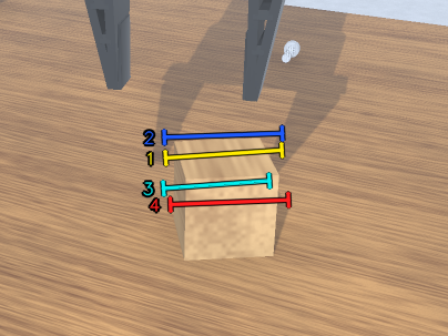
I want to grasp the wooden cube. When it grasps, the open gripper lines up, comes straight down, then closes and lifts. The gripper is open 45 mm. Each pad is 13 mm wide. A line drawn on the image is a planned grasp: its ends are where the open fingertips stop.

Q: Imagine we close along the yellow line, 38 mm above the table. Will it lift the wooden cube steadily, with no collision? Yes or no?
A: No
